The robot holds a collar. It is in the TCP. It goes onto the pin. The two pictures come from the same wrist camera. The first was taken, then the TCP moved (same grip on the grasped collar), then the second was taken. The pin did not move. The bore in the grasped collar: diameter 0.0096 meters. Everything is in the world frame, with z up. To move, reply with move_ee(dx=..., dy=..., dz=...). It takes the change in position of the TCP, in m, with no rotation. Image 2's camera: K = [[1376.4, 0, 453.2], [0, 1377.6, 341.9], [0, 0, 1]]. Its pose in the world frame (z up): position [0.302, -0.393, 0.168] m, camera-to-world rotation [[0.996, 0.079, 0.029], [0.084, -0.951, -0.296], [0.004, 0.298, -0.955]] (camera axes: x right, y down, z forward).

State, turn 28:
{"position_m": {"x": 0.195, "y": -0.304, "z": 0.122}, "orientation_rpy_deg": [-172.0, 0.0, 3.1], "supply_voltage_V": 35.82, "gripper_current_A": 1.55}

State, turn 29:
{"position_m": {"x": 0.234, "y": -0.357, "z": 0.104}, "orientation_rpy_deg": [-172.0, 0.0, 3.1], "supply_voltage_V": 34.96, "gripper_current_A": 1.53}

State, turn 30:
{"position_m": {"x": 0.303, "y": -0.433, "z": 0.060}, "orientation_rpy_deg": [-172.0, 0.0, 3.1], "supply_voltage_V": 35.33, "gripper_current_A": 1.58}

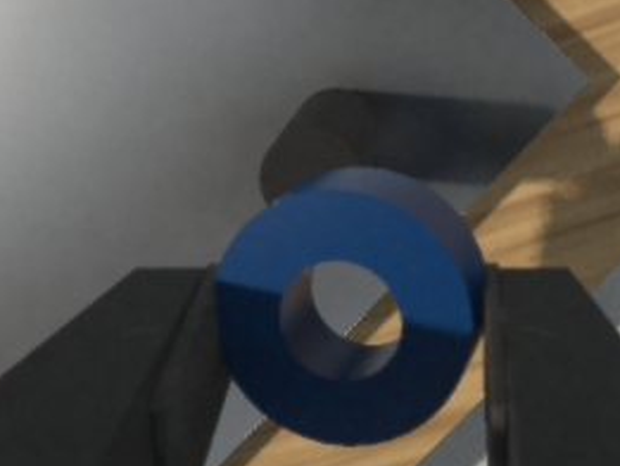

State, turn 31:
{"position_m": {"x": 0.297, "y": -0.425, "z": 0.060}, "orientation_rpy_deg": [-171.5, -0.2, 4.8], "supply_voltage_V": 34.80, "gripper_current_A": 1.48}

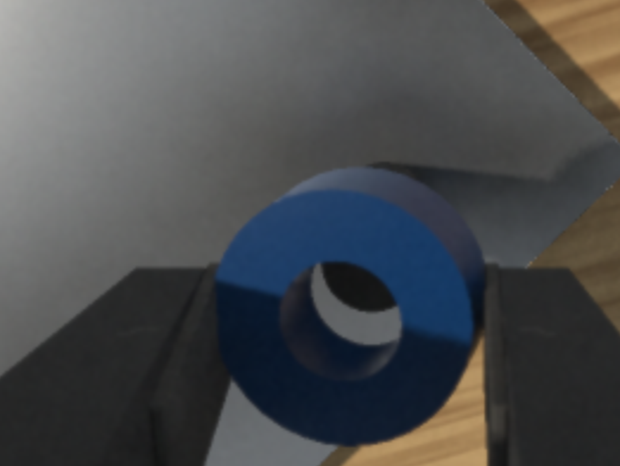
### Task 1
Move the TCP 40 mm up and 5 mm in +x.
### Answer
move_ee(dx=0.005, dy=0.000, dz=0.040)
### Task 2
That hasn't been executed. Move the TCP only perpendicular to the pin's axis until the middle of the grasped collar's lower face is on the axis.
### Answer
move_ee(dx=0.000, dy=0.000, dz=0.000)
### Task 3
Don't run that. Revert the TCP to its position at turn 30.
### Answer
move_ee(dx=0.006, dy=-0.008, dz=0.000)
